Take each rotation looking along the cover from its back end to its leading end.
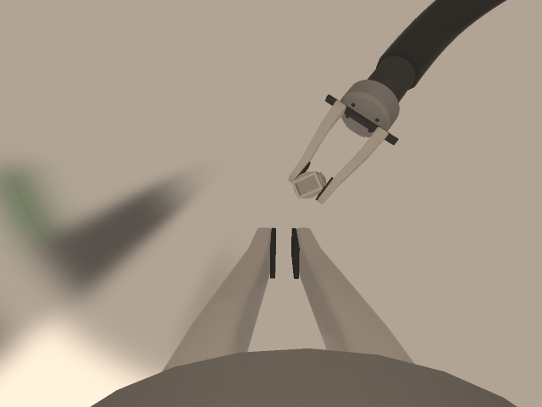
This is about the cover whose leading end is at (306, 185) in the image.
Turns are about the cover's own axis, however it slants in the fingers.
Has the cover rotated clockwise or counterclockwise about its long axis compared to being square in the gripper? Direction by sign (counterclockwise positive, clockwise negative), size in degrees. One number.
31.9

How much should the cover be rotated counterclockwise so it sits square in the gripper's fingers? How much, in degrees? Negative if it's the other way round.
-31.9
